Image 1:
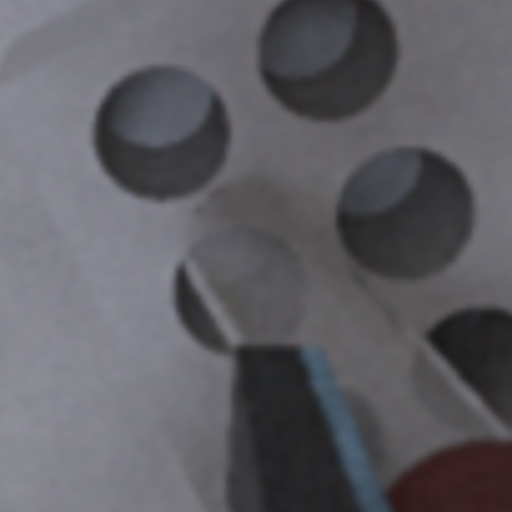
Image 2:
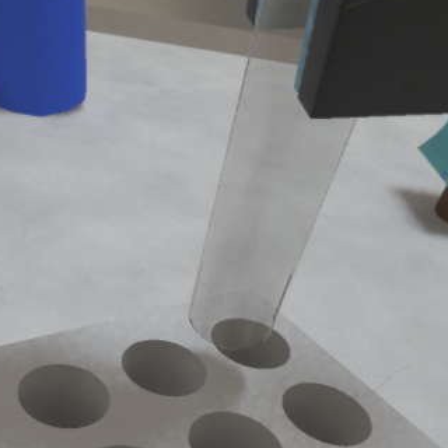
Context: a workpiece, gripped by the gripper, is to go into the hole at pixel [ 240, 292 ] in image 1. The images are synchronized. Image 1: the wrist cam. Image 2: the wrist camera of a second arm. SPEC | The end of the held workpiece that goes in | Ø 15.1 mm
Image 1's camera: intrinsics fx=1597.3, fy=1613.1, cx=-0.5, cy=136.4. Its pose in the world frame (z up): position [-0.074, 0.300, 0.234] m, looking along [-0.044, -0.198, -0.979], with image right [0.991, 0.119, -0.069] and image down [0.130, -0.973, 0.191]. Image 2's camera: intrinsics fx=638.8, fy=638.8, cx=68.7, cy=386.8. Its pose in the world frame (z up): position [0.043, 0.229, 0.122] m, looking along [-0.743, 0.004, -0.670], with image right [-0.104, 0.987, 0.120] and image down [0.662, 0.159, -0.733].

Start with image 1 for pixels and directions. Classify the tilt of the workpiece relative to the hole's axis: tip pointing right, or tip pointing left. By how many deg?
left, 9°

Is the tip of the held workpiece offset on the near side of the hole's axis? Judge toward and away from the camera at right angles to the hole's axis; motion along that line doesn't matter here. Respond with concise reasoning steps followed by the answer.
Image 1: tip at (245, 240), hole at (240, 292)
Image 2: tip at (229, 320), hole at (164, 366)
Let g be the gap along the axis, d the offset away from image 1's camera, and s the offset to the right in image 1
s ≈ 2.2 mm
In image 1 it looks -5.4 mm out along the axis: 0.29 g + 0.96 d - 0.02 s = -5.4
In image 2 it looks 11.2 mm out along the axis: 0.78 g - 0.36 d - 0.51 s = 11.2
Solving: g = 11.6 mm, d = -9.1 mm
So: yes

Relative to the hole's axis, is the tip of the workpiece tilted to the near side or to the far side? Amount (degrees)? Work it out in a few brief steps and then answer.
Tip at (245, 240)
50 mm back along its center line: (405, 454)
If it were straight, that would be at (295, 396)
The difference has a component of 90.9 px to the far side
At about 11.51 px/mm, that's 90.9 / 11.51 = 7.9 mm
Its tail end leans asin(7.9 / 50) = 9° that way, so its tip points to the near side
So: near side, 9°
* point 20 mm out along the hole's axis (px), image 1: (255, 345)
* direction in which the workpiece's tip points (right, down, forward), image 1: [-0.12, -0.29, 0.95]
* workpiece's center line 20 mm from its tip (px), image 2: (257, 232)
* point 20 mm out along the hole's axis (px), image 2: (190, 277)
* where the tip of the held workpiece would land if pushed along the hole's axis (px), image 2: (211, 368)
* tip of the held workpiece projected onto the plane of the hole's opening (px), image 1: (237, 216)
